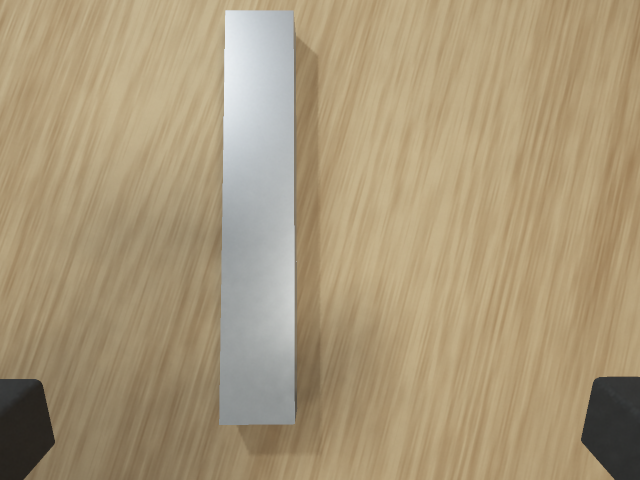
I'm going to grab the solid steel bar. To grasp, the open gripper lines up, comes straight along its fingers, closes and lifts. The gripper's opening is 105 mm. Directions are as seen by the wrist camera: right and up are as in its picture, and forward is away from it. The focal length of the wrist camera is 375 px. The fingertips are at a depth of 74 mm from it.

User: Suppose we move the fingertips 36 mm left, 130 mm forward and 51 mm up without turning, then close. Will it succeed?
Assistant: Yes.
